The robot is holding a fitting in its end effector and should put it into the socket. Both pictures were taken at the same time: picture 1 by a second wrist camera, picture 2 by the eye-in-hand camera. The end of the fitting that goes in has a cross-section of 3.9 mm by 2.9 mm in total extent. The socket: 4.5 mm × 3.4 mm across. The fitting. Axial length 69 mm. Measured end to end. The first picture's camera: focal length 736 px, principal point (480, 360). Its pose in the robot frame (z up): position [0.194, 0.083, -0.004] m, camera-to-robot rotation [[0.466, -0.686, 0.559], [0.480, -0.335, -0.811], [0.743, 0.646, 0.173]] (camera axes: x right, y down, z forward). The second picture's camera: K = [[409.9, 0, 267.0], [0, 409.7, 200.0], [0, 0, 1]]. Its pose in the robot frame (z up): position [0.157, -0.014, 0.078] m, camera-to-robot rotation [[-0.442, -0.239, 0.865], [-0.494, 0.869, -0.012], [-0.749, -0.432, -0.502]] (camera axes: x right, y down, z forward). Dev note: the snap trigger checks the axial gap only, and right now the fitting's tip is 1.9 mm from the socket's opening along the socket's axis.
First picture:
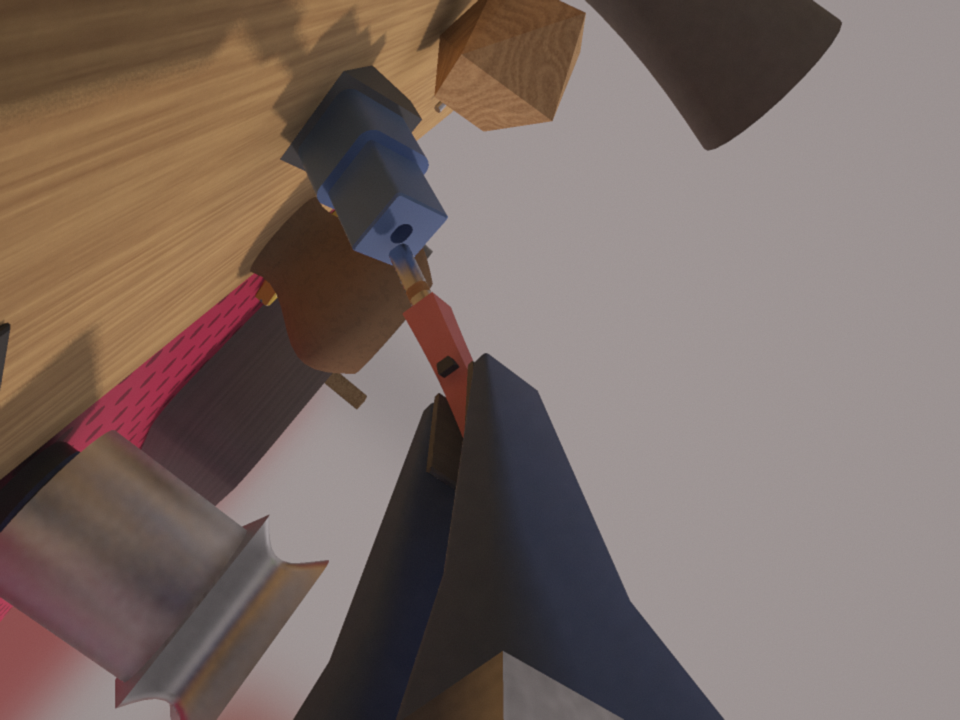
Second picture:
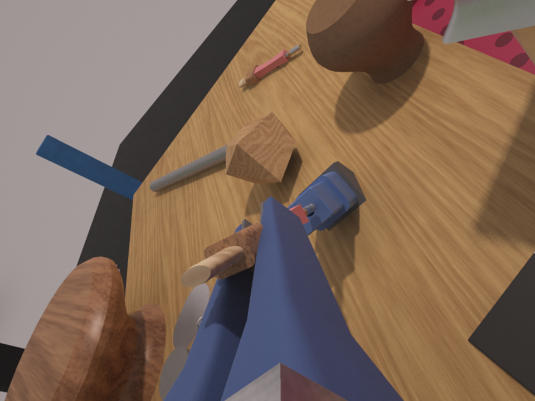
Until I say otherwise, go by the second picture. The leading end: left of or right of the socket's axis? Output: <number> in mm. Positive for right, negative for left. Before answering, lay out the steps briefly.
Leading end at (310, 208), socket at (308, 211)
Gap along the axis ≈ 1.9 mm
Pushed straight in, it lands at (312, 207)
Its miss has a component of 3.9 px right
Scale that way ≈ 2.76 px/mm
Offset = 3.9 / 2.76 = 1.4 mm
Final answer: 1.4
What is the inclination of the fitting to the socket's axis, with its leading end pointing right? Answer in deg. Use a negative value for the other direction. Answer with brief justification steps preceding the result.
Leading end at (310, 208)
50 mm back along its center line: (243, 248)
If it were straight, that would be at (241, 251)
The difference has a component of 1.9 px right
At about 3.85 px/mm, that's 1.9 / 3.85 = 0.5 mm
Its back end leans asin(0.5 / 50) = 1° that way, so its leading end points left
Final answer: -1
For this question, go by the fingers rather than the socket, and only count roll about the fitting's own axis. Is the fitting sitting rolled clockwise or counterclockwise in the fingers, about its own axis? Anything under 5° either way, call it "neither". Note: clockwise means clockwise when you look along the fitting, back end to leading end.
clockwise
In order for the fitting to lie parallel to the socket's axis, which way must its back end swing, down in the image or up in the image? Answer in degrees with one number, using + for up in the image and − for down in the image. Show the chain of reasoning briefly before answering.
Leading end at (310, 208)
50 mm back along its center line: (243, 248)
If it were straight, that would be at (241, 251)
The difference has a component of 3.7 px up in the image
At about 4.11 px/mm, that's 3.7 / 4.11 = 0.9 mm
Its back end leans asin(0.9 / 50) = 1° that way, so its leading end points down in the image
Final answer: -1
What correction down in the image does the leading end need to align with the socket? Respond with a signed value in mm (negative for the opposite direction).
1.9
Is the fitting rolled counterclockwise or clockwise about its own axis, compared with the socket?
clockwise
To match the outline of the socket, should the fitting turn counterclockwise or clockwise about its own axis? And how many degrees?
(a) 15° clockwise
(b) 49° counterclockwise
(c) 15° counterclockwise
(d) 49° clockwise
c
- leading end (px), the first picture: (398, 251)
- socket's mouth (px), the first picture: (401, 233)
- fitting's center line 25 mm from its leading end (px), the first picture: (451, 361)
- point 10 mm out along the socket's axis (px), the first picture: (422, 273)
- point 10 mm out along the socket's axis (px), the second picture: (298, 218)
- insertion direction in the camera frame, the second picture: [0.42, -0.19, 0.89]
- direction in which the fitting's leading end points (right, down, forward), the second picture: [0.41, -0.17, 0.90]
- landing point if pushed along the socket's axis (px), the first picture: (395, 243)
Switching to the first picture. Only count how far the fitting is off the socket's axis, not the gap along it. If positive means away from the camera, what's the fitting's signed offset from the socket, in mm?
+1.5 mm
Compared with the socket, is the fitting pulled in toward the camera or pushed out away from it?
Pushed out
